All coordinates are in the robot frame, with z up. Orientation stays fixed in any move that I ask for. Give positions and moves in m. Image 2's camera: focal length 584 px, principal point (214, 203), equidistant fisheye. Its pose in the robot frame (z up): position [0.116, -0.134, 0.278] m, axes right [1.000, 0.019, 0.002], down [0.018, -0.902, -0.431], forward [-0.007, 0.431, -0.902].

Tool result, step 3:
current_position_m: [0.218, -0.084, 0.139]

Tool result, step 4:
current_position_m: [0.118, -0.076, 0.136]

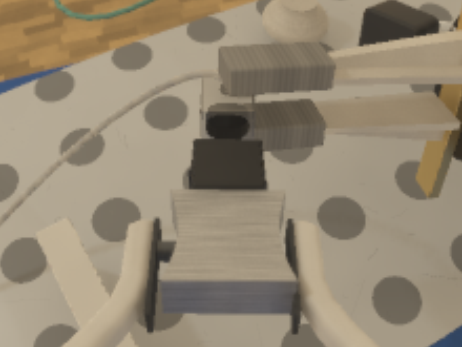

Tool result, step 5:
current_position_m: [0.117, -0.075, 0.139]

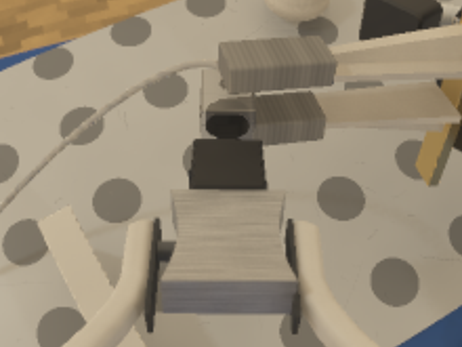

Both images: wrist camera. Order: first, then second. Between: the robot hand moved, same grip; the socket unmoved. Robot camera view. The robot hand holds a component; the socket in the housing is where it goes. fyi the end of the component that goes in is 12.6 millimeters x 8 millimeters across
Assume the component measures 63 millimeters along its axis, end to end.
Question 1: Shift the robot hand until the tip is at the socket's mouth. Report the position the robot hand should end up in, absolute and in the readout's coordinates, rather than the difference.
[0.117, -0.067, 0.139]
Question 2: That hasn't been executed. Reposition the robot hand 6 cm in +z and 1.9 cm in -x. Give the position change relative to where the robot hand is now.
[-0.019, 0.000, 0.060]
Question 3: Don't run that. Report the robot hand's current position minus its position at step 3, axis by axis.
[-0.101, 0.009, 0.000]
